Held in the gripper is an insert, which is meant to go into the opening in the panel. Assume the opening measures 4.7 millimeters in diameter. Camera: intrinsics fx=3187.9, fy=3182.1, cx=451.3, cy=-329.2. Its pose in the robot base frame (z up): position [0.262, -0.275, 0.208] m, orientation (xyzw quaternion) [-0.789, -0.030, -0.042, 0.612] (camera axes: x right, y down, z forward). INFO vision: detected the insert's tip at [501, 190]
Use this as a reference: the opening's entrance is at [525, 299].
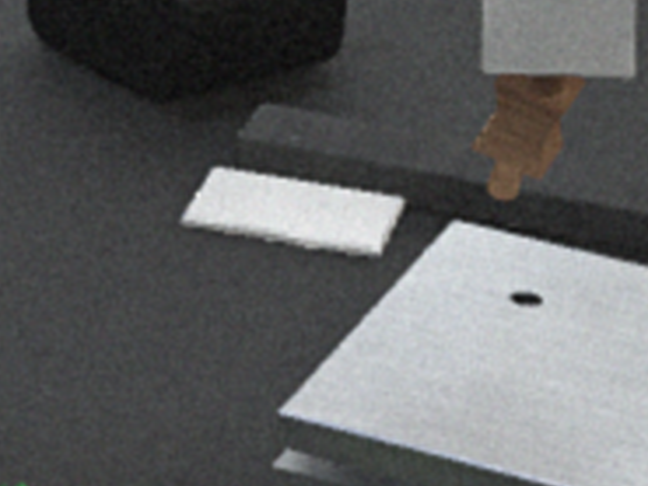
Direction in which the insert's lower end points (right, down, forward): [-0.27, 0.85, 0.46]
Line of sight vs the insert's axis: 54°
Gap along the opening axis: 0.018 m
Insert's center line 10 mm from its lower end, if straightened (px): [508, 123]
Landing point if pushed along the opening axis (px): [487, 307]
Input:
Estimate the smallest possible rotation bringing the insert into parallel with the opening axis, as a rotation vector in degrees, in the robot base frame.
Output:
[-14, -10, 0]
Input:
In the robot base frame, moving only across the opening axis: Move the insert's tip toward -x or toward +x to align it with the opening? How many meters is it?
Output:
+x, 0.005 m
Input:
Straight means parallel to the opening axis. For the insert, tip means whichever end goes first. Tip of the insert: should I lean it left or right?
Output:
Right.
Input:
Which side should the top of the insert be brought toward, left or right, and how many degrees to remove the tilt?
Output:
Left, 11°
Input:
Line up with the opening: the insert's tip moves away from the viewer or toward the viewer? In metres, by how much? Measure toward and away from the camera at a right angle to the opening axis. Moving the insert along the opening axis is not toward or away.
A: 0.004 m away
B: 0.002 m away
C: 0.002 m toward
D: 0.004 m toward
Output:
A
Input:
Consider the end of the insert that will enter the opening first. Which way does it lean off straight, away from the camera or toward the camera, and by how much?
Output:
Away from the camera, 13°
